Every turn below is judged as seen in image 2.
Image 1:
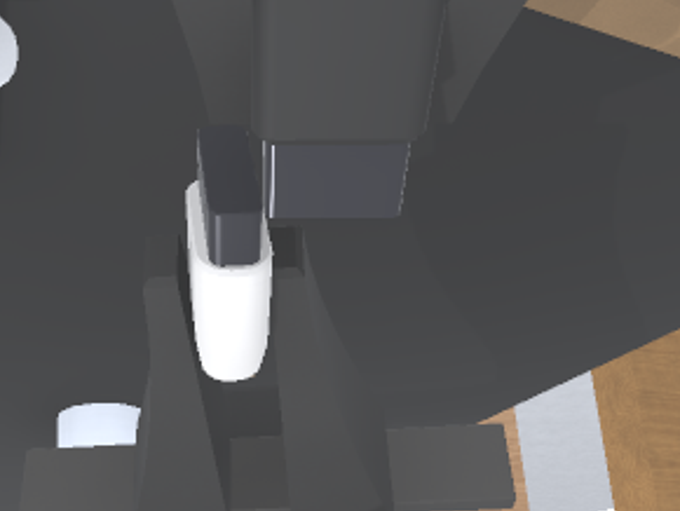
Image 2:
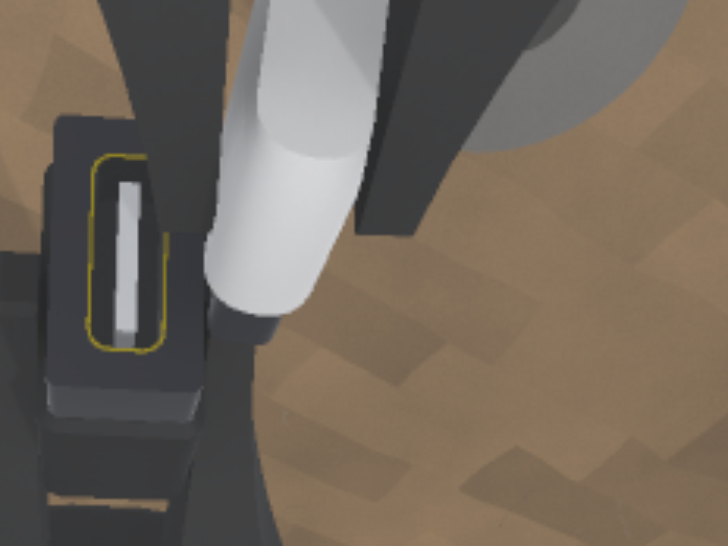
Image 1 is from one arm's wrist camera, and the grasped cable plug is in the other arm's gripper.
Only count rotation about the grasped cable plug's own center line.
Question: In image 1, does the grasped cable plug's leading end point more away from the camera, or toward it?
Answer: toward
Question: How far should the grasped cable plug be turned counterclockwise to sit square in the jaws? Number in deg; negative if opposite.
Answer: 7
